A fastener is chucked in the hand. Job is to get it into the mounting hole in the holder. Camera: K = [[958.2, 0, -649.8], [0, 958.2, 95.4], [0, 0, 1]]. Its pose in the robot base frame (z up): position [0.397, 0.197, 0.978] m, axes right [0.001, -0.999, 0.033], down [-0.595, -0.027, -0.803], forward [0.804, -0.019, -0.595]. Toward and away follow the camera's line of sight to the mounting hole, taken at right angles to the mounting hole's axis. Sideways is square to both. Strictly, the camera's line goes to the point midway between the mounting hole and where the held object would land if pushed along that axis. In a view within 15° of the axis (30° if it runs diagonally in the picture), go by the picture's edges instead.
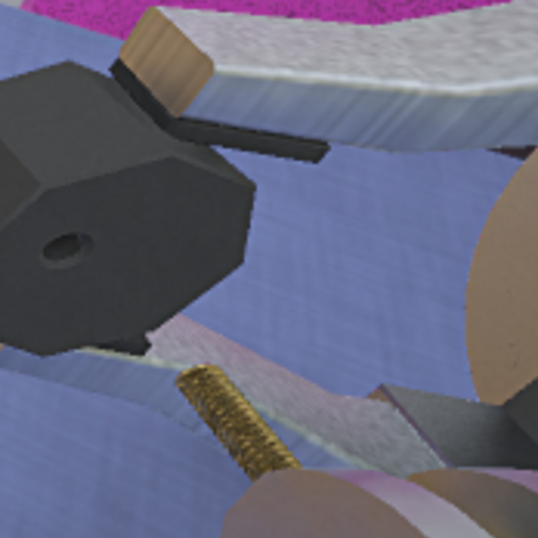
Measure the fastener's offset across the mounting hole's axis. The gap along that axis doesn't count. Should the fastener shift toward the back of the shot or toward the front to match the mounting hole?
Toward the back
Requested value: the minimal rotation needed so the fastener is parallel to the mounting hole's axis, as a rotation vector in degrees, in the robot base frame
[0, 3, 0]
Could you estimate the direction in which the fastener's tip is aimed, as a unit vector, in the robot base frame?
[1.00, 0.00, 0.03]
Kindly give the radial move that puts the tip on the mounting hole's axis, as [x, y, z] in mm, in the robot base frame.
[-0.1, -0.5, -2.4]
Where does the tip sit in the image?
[196, 375]
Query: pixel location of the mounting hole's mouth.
[66, 251]
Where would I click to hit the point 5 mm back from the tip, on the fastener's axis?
[235, 422]
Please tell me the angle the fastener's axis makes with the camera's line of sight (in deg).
64 degrees
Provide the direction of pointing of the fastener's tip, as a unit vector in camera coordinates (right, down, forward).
[0.00, -0.62, 0.79]
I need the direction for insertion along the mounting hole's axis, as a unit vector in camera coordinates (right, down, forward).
[0.00, -0.57, 0.82]
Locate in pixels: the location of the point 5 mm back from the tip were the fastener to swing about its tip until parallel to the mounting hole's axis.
[237, 420]
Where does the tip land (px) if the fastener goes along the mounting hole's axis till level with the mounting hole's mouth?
[72, 235]
